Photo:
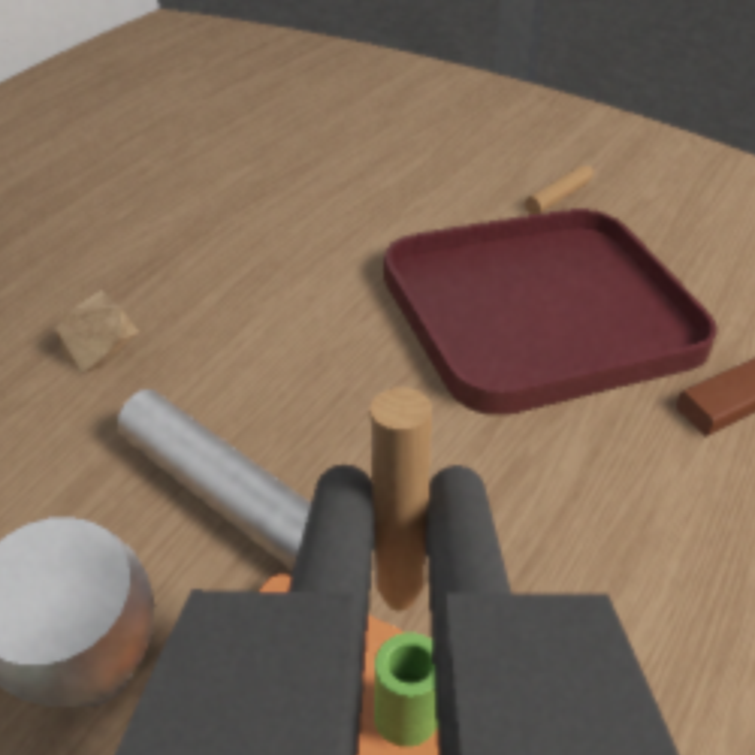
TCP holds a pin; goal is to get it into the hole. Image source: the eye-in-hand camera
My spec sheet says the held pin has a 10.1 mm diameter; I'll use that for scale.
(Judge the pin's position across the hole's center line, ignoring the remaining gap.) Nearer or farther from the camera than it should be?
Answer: farther
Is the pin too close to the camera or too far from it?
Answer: Too far
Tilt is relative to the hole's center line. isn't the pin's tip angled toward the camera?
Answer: yes
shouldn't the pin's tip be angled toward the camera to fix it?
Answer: no
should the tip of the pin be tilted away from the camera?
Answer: yes
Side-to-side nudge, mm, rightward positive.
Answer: 3.1 mm
